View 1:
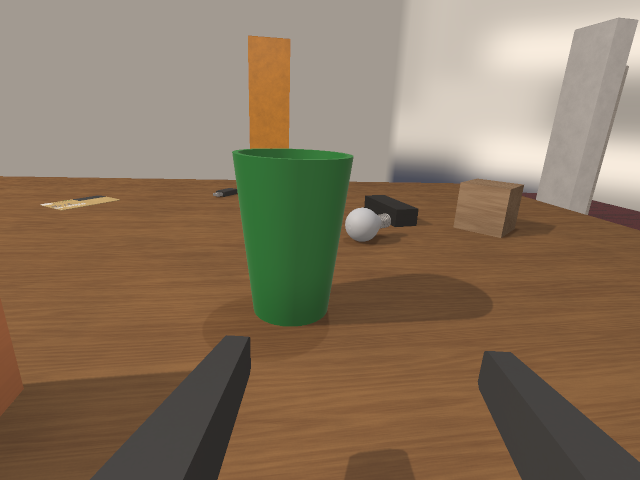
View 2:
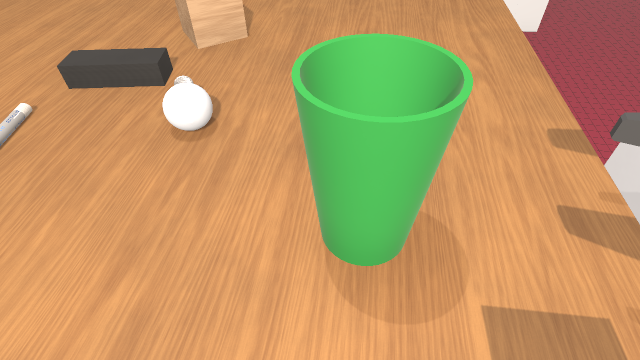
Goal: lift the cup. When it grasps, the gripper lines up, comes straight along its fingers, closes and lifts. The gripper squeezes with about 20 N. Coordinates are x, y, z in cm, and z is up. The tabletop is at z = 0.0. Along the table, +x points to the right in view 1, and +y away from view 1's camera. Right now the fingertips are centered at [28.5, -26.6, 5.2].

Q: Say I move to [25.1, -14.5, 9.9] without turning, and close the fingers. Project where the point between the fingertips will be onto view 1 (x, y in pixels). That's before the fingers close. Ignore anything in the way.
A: [292, 170]

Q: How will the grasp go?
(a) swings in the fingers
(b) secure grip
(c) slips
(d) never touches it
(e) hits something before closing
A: b
